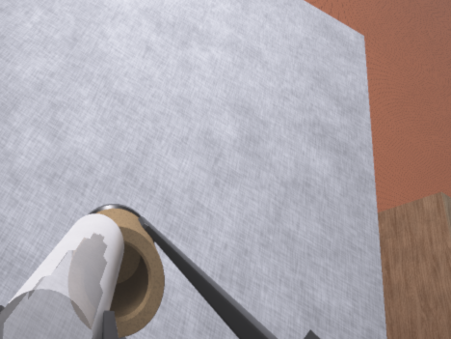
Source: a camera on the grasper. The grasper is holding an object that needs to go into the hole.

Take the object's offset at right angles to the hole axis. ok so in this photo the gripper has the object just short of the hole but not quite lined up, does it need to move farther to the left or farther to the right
farther to the right
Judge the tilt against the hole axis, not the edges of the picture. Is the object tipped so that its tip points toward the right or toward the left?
Its tip points toward the right.
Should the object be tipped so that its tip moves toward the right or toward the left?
Its tip should move toward the left.
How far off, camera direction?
15.9 mm too close to the camera.
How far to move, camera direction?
15.9 mm away from the camera.
